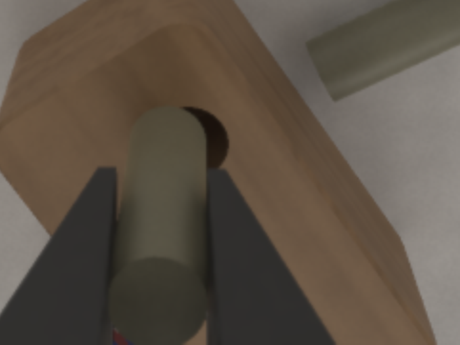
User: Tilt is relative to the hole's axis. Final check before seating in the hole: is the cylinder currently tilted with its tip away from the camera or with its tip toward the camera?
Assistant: It is tilted with its tip 4° away from the camera.
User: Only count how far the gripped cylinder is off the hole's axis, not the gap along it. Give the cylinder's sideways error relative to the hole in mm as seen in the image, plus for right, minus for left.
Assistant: -3 mm
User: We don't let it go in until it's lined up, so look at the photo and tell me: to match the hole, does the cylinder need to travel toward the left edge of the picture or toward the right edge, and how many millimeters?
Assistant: Toward the right edge, 3 mm
